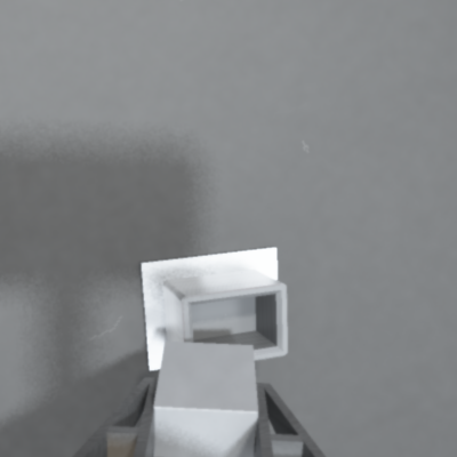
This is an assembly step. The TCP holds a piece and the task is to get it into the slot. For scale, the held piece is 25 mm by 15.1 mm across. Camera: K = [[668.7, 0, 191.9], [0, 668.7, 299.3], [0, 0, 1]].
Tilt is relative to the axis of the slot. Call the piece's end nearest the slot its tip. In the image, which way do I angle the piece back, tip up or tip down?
Tip down
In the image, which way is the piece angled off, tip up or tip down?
Tip up
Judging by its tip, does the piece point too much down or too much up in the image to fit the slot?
up
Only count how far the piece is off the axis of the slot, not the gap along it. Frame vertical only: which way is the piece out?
Toward the bottom
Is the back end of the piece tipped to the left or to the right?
left
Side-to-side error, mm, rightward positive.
-11.4 mm
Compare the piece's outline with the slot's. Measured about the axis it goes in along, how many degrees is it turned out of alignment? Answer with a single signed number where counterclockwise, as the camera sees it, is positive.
-4 degrees
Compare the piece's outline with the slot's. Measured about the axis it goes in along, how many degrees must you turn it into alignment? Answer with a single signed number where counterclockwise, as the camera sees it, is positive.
+4 degrees
